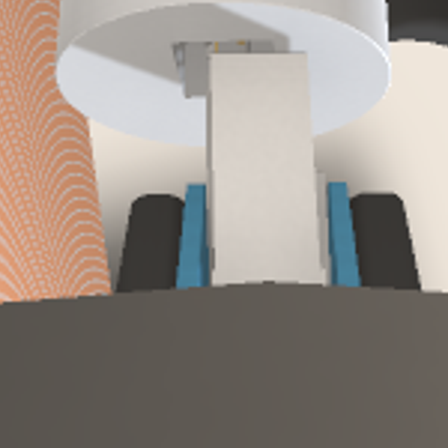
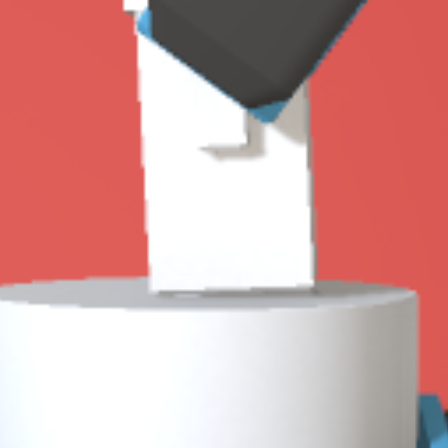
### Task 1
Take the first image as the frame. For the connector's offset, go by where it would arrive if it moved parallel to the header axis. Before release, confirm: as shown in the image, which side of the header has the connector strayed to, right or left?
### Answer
Right
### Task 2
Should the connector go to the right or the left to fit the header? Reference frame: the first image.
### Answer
It should go to the left.
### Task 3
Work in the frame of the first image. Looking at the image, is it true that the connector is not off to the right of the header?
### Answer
No
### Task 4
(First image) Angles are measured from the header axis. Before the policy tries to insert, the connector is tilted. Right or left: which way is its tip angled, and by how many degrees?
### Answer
Left, 2 degrees
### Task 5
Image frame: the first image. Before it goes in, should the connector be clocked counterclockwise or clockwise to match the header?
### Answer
counterclockwise
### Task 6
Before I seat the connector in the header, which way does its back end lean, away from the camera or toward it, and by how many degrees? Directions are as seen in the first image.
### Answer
Away from the camera, by 3 degrees.
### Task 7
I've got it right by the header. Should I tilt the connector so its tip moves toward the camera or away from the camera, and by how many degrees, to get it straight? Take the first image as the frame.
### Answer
Tip away from the camera, 3°
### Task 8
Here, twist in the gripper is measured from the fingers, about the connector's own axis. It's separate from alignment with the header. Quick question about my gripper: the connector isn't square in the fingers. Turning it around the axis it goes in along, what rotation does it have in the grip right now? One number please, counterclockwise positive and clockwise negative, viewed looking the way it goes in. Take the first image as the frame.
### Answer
-5°
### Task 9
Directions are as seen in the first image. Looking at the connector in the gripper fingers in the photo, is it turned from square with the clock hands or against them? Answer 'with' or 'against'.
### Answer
with
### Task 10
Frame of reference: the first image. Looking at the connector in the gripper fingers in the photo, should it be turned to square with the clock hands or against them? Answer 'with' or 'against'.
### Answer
against
